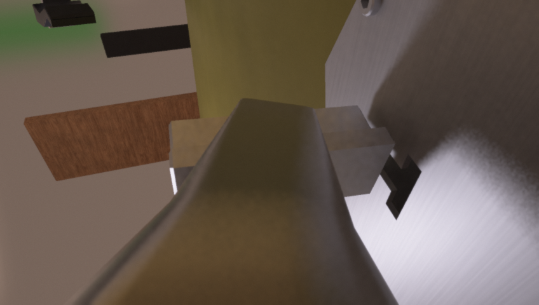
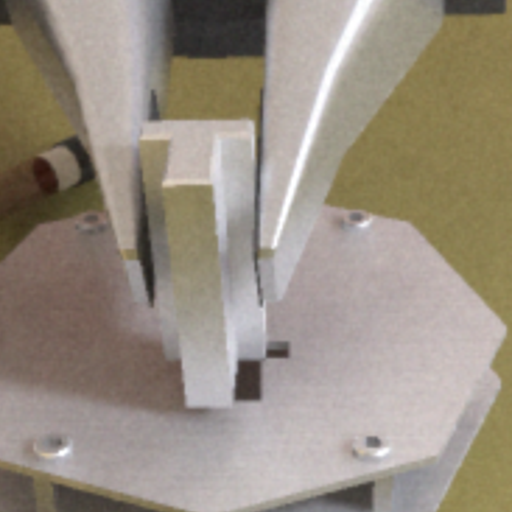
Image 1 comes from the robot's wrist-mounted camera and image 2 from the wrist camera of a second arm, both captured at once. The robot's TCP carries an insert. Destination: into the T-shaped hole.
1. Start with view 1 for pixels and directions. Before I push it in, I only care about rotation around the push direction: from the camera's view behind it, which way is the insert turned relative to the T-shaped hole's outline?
Clockwise
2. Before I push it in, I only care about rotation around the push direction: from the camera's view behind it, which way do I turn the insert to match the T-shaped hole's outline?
Counterclockwise
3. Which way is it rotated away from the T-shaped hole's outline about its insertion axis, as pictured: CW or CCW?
CW
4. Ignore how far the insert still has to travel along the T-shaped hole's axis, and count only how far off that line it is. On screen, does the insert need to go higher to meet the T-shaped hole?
No
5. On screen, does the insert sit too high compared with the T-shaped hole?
Yes
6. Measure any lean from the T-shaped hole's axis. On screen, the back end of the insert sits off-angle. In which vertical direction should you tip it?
Down
